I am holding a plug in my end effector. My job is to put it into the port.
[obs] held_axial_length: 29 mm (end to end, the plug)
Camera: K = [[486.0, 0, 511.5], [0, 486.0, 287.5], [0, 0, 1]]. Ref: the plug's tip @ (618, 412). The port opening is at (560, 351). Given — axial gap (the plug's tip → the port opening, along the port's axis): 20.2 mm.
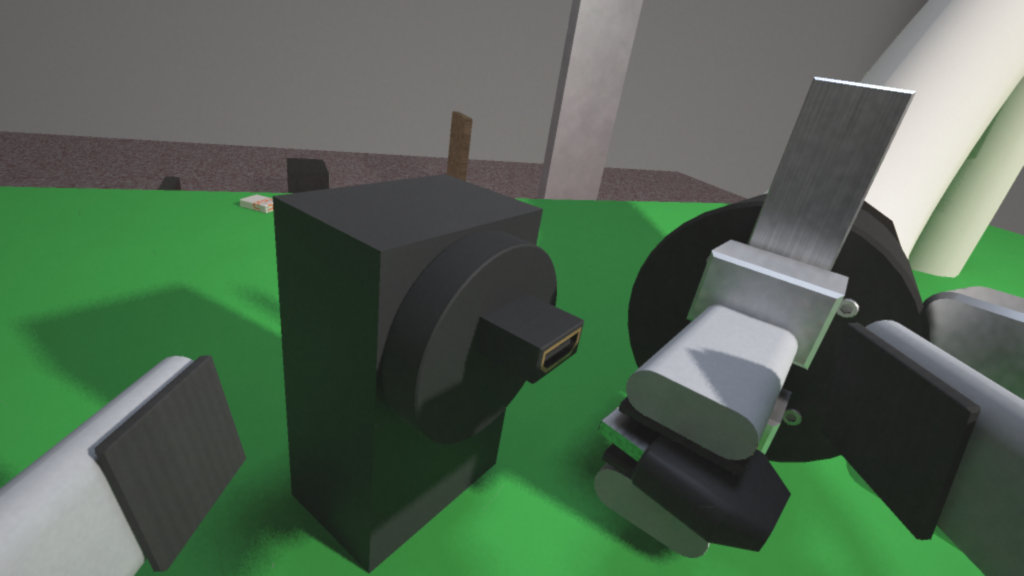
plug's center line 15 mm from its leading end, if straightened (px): (697, 455)
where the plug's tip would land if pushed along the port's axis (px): (530, 363)
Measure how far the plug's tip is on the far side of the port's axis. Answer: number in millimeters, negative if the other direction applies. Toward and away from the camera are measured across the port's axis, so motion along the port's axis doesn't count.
-12.3
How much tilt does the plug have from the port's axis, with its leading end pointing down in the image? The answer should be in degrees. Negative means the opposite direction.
-6
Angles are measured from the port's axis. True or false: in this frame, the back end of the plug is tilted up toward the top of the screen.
False
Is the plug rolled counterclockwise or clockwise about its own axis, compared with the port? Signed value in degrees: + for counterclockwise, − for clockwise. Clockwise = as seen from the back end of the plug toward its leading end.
2
